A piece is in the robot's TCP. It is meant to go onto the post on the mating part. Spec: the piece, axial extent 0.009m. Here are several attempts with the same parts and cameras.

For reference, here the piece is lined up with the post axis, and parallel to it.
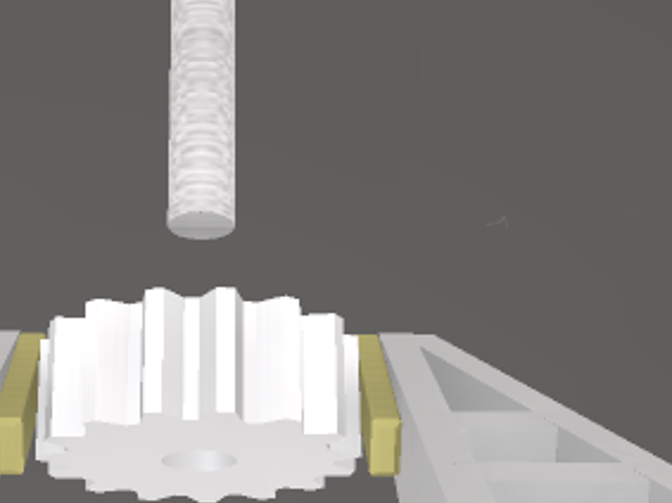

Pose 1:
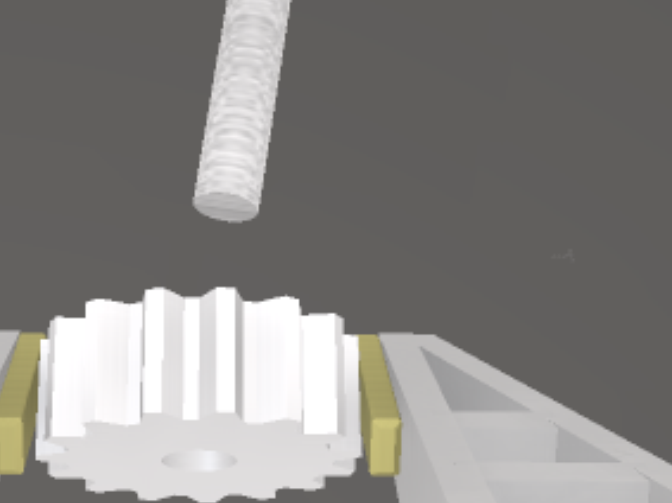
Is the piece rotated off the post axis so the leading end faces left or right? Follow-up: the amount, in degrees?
left, 8°
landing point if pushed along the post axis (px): [224, 198]

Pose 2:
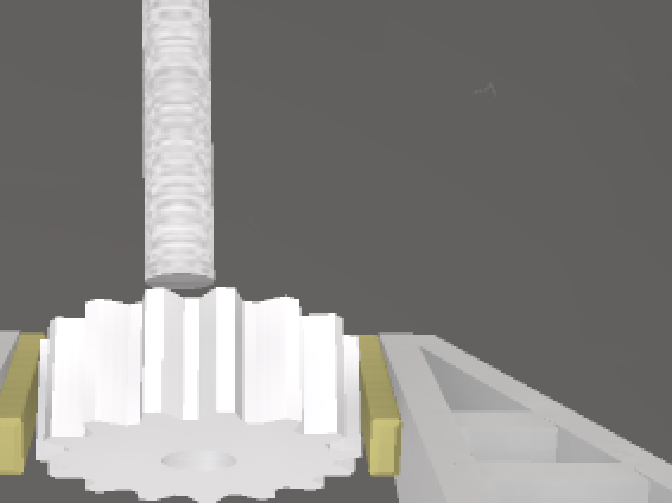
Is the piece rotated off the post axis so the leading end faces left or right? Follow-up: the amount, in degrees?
right, 1°
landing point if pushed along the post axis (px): [199, 285]

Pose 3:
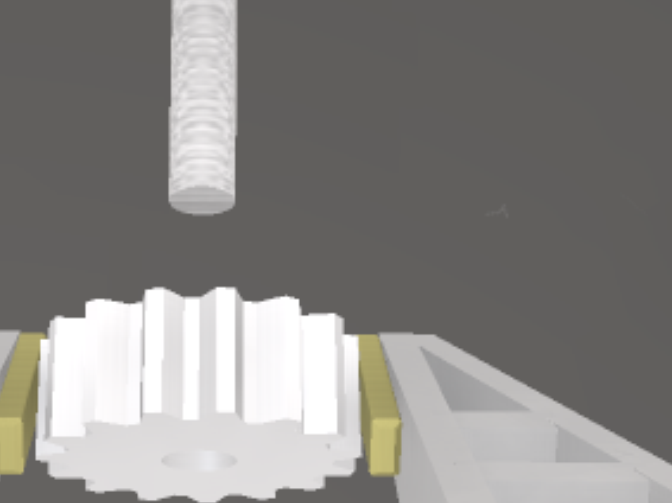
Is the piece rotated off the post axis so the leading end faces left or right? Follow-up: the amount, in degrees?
0°
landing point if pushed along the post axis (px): [201, 201]

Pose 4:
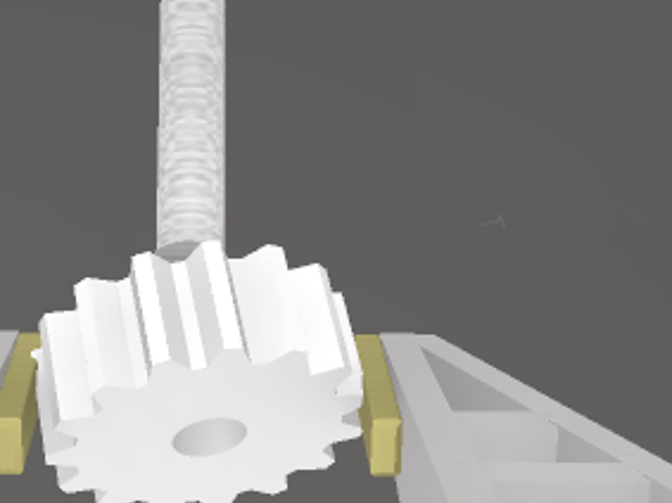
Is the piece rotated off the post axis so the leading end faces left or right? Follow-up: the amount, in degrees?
left, 10°
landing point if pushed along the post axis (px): [190, 255]

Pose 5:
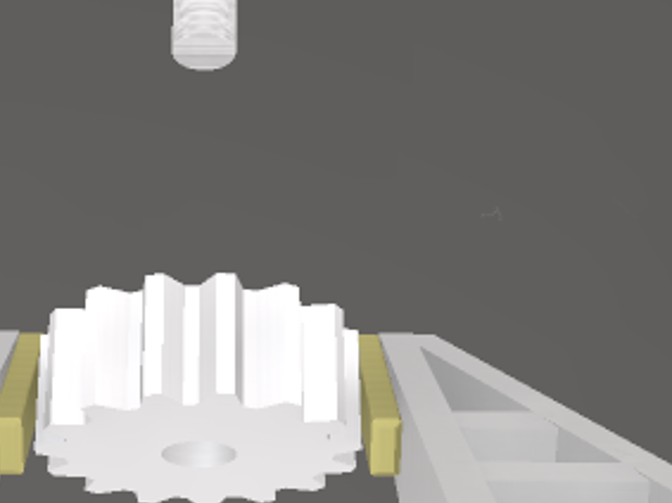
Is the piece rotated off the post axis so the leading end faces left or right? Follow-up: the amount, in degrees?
0°
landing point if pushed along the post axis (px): [203, 52]

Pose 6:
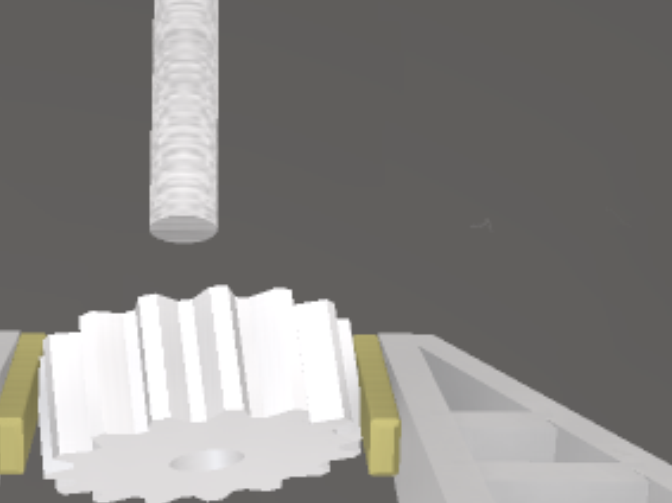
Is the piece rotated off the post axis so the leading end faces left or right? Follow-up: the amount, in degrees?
left, 7°
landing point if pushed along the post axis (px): [194, 236]

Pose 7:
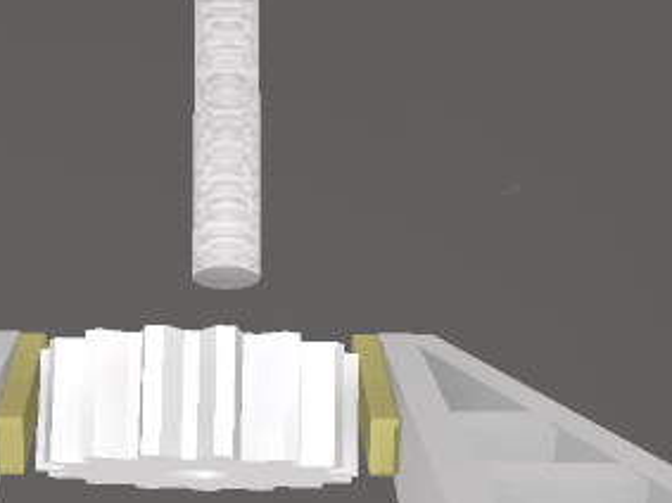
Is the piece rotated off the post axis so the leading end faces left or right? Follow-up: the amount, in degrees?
right, 1°
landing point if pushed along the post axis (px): [201, 274]
